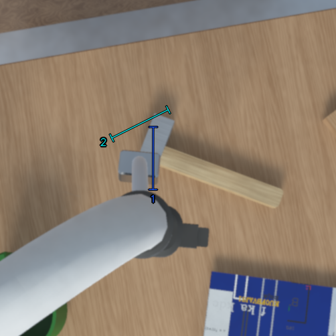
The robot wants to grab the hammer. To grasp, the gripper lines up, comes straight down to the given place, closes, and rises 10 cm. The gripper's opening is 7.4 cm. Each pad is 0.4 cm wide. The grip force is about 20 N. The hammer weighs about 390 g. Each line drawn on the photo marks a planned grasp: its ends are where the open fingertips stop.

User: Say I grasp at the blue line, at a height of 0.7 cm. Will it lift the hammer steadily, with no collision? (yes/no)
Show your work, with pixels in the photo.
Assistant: Open fingertips: (153, 189) and (153, 127)
Way in: a finger hits the hammer at (154, 123).
Answer: no
